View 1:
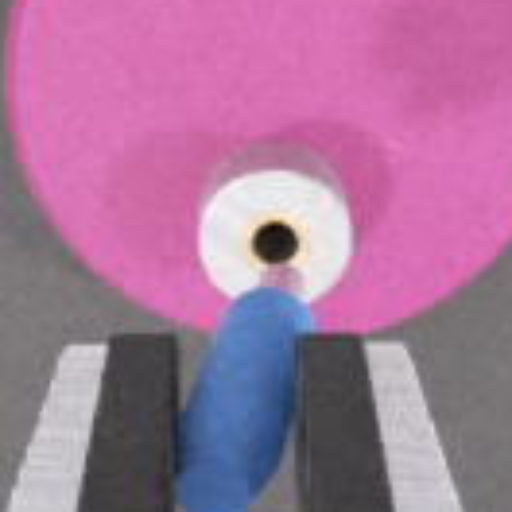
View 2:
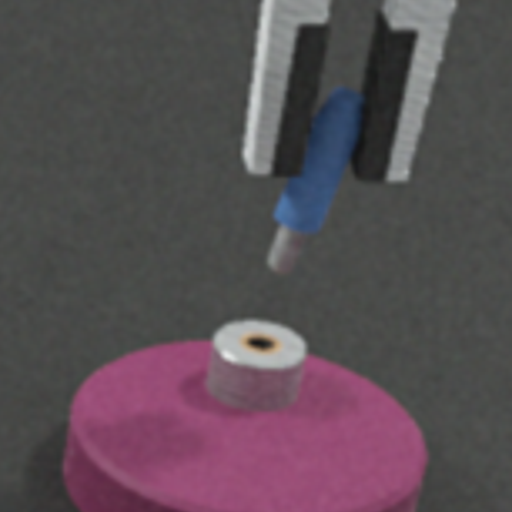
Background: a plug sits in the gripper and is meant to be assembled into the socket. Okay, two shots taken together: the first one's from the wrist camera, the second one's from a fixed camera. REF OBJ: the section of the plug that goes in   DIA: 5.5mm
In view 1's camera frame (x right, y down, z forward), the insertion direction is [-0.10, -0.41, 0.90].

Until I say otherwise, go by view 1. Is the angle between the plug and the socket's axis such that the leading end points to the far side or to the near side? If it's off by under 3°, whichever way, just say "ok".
ok

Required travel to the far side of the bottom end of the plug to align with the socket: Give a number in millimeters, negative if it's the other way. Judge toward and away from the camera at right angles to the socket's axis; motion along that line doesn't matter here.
4.7

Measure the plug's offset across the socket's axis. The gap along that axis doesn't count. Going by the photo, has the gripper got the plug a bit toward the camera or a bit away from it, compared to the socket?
A bit toward the camera, 4.7 mm.

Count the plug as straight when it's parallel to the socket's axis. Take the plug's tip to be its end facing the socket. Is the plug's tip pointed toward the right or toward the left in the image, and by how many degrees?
Toward the right, 10°

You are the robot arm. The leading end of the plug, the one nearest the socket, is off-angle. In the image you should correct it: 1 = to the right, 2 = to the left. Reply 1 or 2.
2

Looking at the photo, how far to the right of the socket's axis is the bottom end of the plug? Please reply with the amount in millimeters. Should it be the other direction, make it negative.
0.7

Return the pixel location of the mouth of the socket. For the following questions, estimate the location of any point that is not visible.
(275, 243)

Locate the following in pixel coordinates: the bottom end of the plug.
(283, 282)

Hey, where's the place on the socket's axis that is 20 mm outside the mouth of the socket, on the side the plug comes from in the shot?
(279, 317)

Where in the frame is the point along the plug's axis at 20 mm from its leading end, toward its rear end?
(252, 373)

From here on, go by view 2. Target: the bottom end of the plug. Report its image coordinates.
(278, 267)

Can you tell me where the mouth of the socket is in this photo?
(260, 343)

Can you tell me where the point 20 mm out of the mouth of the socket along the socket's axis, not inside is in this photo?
(276, 259)

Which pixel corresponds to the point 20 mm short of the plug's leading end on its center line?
(313, 182)

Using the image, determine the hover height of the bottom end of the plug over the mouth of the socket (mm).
20.6

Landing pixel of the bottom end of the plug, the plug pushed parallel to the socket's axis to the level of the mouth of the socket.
(261, 354)

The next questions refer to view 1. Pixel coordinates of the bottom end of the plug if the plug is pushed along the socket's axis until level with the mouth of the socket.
(278, 208)

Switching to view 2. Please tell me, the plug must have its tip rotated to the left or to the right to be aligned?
To the right.

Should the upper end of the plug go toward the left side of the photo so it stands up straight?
Yes
